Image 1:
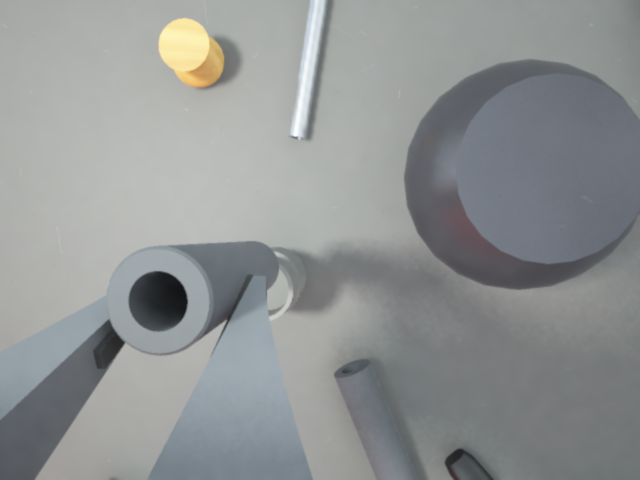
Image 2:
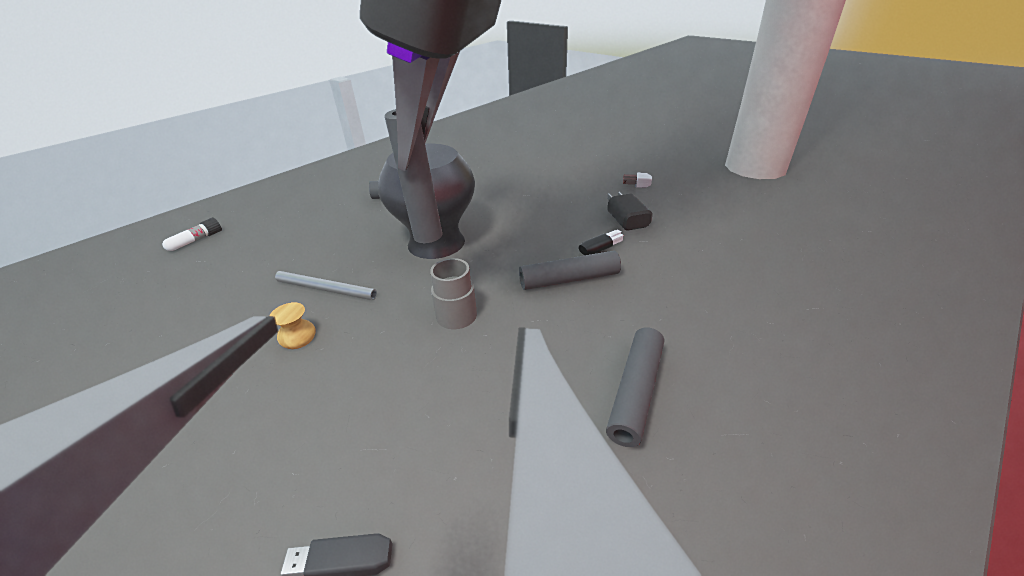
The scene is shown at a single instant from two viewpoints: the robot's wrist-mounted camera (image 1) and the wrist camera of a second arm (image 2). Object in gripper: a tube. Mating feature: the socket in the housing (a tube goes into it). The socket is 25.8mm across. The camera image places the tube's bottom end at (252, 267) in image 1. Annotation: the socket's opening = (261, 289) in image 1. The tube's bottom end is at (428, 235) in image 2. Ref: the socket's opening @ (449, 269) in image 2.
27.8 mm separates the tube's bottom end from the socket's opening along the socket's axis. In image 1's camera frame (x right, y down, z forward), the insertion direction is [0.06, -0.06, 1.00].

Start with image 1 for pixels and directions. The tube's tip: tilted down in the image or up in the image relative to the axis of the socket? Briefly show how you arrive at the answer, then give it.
Tip at (252, 267)
50 mm back along its center line: (215, 280)
If it were straight, that would be at (215, 288)
The difference has a component of 7.3 px up in the image
At about 3.59 px/mm, that's 7.3 / 3.59 = 2.0 mm
Its rear end leans asin(2.0 / 50) = 2° that way, so its tip points down in the image
Answer: Down
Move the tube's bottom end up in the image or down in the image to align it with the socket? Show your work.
Tip at (252, 267), socket at (261, 289)
Gap along the axis ≈ 27.8 mm
Pushed straight in, it lands at (265, 260)
Its miss has a component of 29.2 px up in the image
Scale that way ≈ 2.17 px/mm
Offset = 29.2 / 2.17 = 13.5 mm
Answer: Down
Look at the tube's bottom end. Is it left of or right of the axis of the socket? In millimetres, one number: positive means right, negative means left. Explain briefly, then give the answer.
Tip at (252, 267), socket at (261, 289)
Gap along the axis ≈ 27.8 mm
Pushed straight in, it lands at (265, 260)
Its miss has a component of 4.2 px right
Scale that way ≈ 2.16 px/mm
Offset = 4.2 / 2.16 = 1.9 mm
Answer: 1.9
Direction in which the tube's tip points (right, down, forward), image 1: [0.06, -0.02, 1.00]
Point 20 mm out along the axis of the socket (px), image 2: (446, 247)
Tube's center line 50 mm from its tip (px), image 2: (413, 170)
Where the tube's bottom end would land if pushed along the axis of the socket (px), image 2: (433, 266)
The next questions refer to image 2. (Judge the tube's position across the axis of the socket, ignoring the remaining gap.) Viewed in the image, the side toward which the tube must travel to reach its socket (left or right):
Right
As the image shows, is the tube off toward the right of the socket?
No
